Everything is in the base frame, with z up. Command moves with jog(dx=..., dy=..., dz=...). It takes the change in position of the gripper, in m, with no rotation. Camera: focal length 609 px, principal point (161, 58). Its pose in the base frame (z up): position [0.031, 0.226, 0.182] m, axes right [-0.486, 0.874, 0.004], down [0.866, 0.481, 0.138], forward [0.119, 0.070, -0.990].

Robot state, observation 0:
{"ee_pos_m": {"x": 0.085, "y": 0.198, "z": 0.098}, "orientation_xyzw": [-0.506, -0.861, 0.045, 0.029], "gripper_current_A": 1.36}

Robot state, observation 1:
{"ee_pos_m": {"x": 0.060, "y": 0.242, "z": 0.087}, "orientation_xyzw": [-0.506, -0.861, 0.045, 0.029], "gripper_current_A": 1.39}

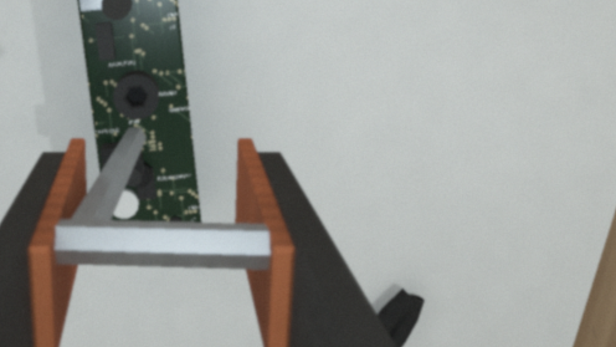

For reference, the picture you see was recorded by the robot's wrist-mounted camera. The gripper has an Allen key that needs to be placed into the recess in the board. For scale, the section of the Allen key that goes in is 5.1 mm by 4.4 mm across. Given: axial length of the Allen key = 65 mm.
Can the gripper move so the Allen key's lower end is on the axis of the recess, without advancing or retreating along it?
jog(dx=-0.003, dy=-0.003, dz=0.000)
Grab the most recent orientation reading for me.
[-0.506, -0.861, 0.045, 0.029]
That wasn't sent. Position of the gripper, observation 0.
{"x": 0.085, "y": 0.198, "z": 0.098}
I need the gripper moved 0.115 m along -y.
jog(dx=0.000, dy=-0.115, dz=0.000)
